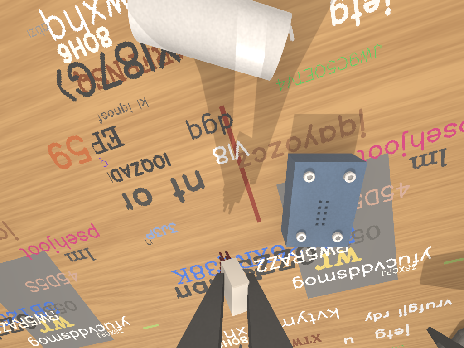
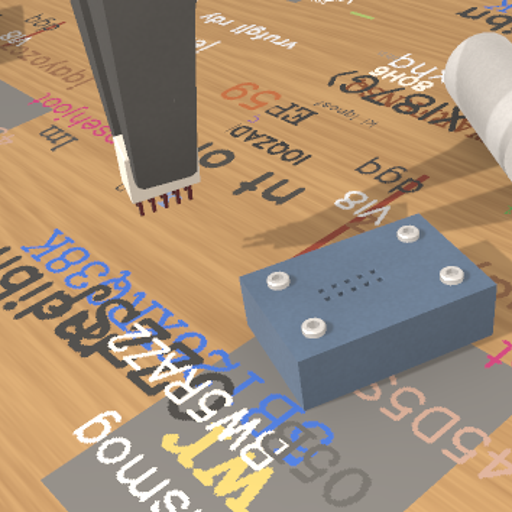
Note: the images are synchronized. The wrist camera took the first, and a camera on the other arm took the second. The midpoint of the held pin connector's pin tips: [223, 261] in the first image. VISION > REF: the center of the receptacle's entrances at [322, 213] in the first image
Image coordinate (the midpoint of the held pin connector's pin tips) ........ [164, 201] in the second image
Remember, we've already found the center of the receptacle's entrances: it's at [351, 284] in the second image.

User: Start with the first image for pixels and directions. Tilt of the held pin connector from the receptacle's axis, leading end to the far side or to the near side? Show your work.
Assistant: Leading end at [223, 261]
10 mm back along its center line: [231, 280]
If it were straight, that would be at [221, 281]
The difference has a component of 2.1 px to the far side
At about 2.08 px/mm, that's 2.1 / 2.08 = 1.0 mm
Its back end leans asin(1.0 / 10) = 6° that way, so its leading end points to the near side
Answer: near side

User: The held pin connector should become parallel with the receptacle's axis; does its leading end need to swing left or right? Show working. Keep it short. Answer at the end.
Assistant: Leading end at [223, 261]
10 mm back along its center line: [231, 280]
If it were straight, that would be at [221, 281]
The difference has a component of 9.4 px right
At about 2.62 px/mm, that's 9.4 / 2.62 = 3.6 mm
Its back end leans asin(3.6 / 10) = 21° that way, so its leading end points left
Answer: right

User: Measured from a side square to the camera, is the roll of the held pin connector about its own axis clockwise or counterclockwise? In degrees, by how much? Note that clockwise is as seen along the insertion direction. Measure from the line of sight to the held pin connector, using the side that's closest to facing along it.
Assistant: 18 degrees clockwise

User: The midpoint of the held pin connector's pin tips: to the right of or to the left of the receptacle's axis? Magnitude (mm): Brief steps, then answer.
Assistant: Leading end at [223, 261], receptacle at [322, 213]
Gap along the axis ≈ 3.5 mm
Pushed straight in, it lands at [223, 255]
Its miss has a component of 105.4 px left
Scale that way ≈ 2.44 px/mm
Offset = 105.4 / 2.44 = 43.2 mm
Answer: 43.2 mm left

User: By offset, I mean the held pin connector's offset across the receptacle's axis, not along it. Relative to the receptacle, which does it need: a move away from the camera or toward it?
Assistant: toward

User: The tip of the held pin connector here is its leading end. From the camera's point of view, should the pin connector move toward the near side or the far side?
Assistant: Toward the near side.
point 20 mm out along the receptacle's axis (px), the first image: [345, 247]
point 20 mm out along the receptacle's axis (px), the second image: [344, 185]
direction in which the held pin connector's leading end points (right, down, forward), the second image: [-0.05, 0.45, 0.89]
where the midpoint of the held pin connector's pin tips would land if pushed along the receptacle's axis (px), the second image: [167, 216]

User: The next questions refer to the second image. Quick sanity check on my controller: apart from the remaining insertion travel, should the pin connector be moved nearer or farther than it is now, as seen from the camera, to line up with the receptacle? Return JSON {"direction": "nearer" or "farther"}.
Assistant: {"direction": "nearer"}

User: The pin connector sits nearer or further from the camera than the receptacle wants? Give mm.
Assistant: Further, 31.2 mm.

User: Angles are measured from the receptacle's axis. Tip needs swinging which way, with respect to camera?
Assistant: Toward the camera.

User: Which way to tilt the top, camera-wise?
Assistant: Away from the camera.
